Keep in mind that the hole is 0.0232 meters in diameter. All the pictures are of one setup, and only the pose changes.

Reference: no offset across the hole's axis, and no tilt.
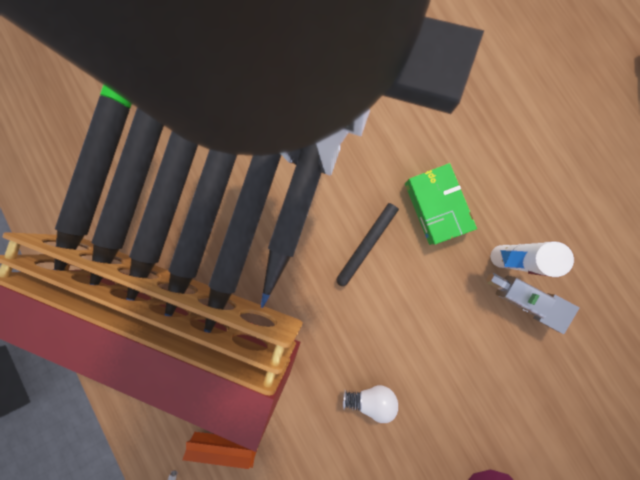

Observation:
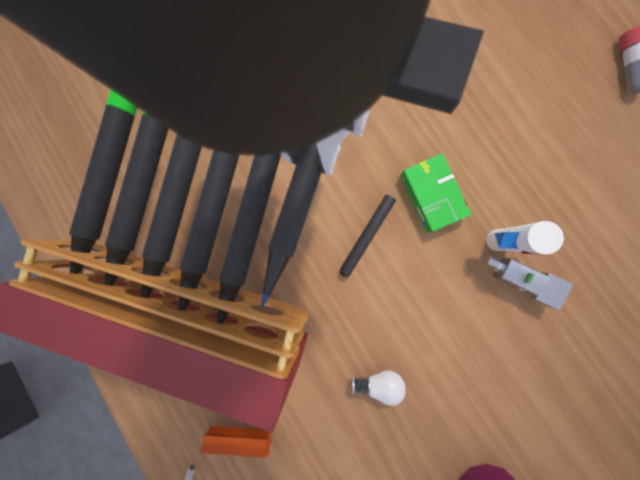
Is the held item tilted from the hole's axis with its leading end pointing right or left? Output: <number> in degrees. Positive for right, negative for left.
-3
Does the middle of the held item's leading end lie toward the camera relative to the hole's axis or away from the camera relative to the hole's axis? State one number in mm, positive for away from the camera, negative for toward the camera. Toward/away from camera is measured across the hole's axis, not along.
-7.6
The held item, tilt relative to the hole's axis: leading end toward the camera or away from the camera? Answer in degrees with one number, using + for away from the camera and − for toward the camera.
1
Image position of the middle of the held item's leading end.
(261, 307)
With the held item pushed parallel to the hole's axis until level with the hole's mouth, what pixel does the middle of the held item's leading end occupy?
(261, 310)

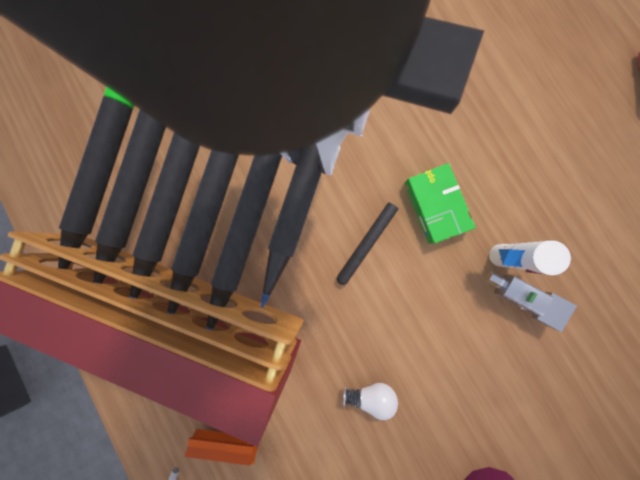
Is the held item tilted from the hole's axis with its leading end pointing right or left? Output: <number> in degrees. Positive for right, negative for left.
0
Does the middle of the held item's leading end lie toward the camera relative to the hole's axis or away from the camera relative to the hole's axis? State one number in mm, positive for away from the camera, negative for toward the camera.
-2.1
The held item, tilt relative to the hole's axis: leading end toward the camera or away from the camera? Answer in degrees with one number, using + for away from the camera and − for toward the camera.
0
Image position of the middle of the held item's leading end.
(261, 307)
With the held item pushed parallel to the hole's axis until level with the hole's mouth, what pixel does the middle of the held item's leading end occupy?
(258, 316)

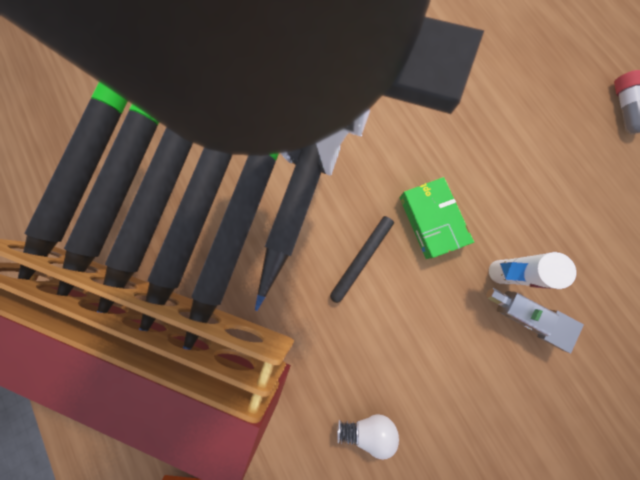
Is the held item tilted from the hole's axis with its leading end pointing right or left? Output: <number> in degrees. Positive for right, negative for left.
0
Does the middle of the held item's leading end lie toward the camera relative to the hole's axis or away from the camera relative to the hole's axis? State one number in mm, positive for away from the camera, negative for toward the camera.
2.5
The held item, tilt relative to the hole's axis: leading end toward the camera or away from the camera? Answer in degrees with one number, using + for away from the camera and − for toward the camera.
0
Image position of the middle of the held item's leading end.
(256, 310)
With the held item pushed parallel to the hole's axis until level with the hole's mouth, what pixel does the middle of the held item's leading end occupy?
(247, 332)

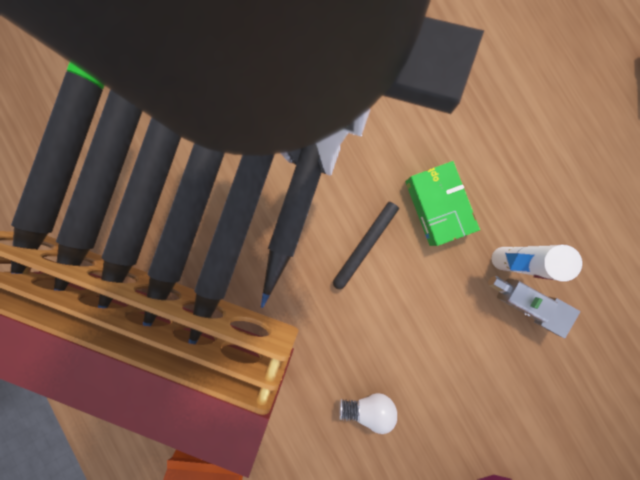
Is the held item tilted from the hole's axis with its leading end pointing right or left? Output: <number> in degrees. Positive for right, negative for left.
1
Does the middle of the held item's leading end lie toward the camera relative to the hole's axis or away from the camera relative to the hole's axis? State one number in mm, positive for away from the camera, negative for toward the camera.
15.2
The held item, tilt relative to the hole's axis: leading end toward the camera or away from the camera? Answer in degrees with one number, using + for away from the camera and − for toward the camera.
0
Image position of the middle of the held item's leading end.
(261, 307)
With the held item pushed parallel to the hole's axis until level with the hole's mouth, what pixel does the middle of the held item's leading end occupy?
(258, 318)

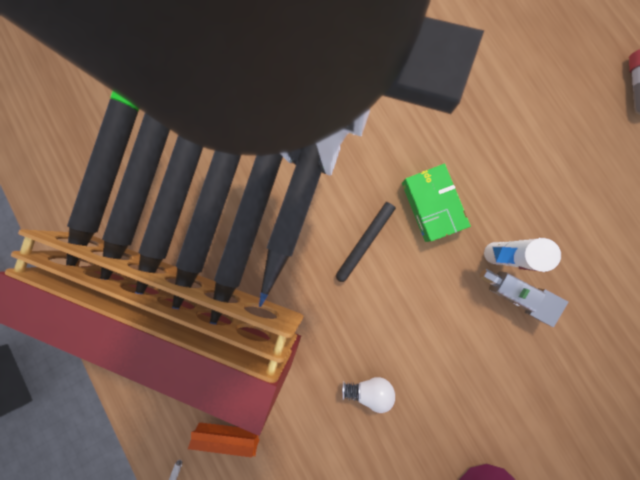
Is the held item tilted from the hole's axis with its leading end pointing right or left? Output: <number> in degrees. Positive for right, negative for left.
-1
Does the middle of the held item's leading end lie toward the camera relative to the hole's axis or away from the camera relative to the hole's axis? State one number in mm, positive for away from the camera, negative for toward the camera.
-8.0
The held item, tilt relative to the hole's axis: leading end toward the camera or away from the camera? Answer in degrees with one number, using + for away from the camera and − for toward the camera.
0
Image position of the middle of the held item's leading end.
(259, 306)
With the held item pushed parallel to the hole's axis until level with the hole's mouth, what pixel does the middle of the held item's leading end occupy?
(257, 313)
